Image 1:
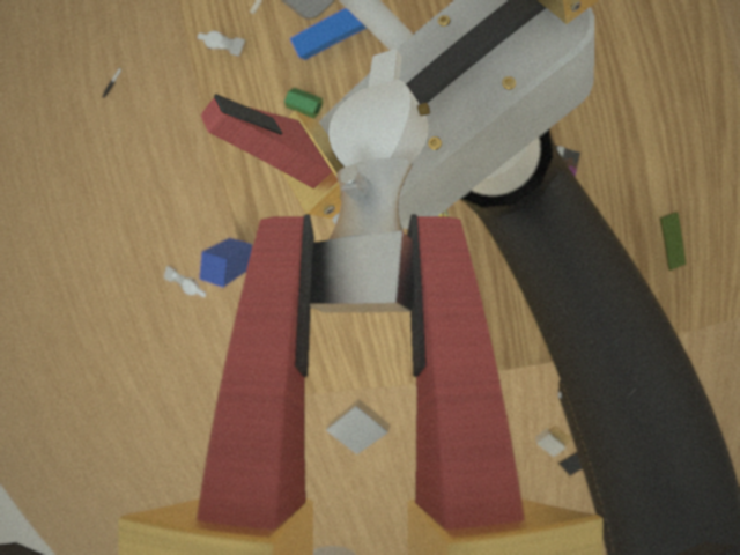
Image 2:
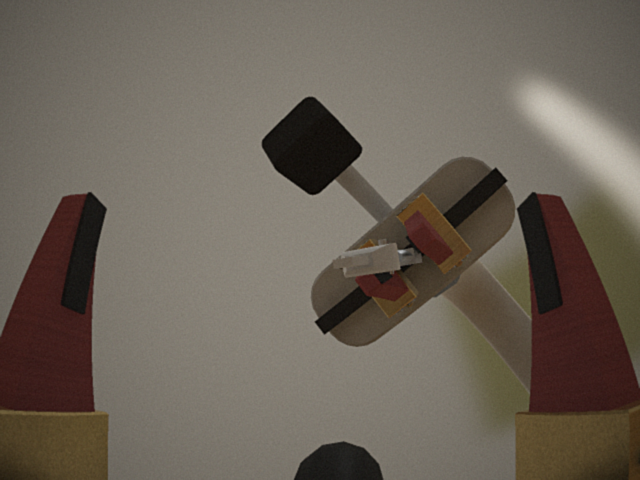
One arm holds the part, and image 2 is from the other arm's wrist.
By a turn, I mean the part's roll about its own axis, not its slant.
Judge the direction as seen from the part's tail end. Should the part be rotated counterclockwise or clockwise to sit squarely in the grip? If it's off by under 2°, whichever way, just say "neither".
Clockwise
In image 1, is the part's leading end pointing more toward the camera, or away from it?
Away
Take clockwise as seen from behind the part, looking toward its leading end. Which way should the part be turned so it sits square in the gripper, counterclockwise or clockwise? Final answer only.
Clockwise
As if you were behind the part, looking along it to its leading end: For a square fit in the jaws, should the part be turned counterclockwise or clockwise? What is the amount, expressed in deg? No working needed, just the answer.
Clockwise, 31°
